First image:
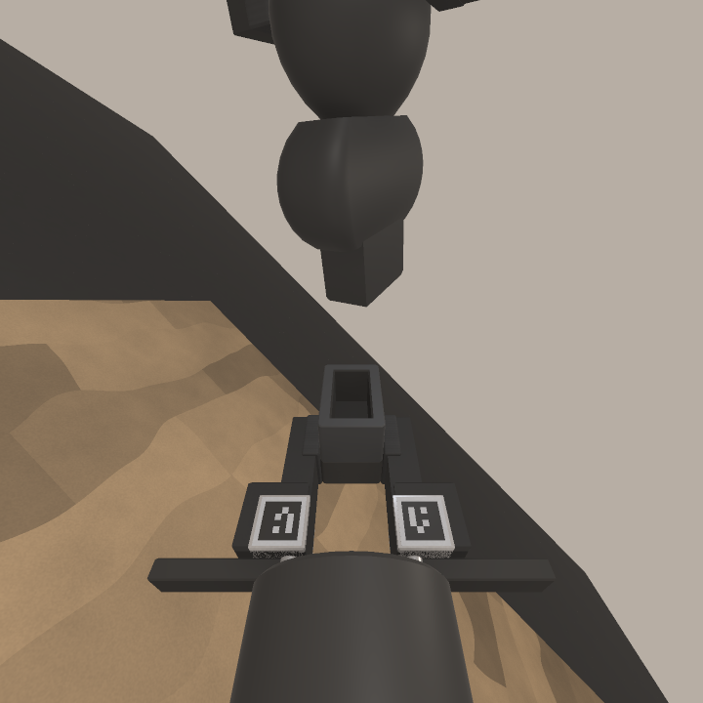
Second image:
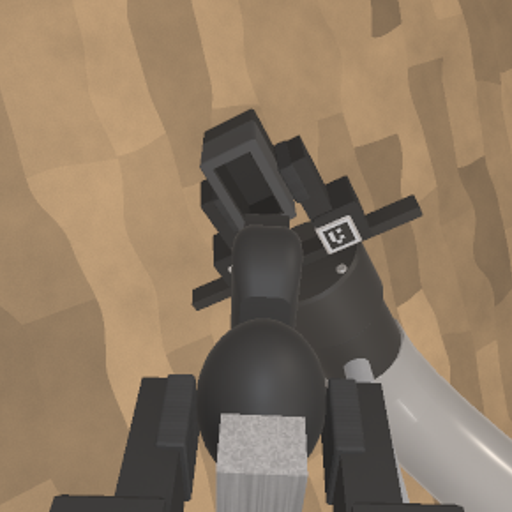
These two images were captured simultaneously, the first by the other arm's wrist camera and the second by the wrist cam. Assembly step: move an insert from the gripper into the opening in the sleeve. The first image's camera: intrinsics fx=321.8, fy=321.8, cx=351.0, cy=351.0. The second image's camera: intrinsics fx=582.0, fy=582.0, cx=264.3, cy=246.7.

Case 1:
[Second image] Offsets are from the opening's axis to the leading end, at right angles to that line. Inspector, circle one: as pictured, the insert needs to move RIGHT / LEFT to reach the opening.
Left

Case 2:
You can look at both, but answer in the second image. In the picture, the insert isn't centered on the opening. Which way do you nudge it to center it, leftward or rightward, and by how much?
Leftward, 4.7 mm

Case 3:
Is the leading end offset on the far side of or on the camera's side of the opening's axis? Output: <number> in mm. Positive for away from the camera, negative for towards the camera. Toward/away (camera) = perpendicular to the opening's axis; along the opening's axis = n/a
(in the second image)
-2.6

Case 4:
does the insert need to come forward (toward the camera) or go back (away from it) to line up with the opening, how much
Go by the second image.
back, 2.6 mm

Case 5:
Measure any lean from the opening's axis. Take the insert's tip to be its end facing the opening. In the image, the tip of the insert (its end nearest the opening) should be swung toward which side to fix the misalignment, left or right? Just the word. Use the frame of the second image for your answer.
left

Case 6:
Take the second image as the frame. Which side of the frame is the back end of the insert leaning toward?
Left

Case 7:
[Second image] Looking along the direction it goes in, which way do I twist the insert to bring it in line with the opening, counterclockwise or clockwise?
Twist it 29° counterclockwise.

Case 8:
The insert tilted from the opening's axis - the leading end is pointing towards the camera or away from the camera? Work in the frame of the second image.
towards

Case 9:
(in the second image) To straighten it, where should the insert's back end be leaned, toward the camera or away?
It should be leaned toward the camera.
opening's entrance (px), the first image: (351, 391)
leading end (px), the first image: (367, 286)
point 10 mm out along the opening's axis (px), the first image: (351, 371)
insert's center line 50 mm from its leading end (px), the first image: (358, 102)
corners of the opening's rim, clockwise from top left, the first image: (334, 370), (368, 370), (371, 416), (331, 416)
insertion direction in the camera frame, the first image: [0.00, 0.84, 0.54]
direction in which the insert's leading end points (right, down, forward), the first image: [0.07, 0.82, 0.56]
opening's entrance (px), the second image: (249, 191)
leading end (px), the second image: (264, 248)
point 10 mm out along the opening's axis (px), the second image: (249, 204)
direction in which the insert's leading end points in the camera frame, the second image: [0.02, -0.60, 0.80]
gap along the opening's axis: 45.7 mm
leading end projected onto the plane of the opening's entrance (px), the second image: (260, 185)
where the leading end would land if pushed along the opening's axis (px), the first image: (364, 390)
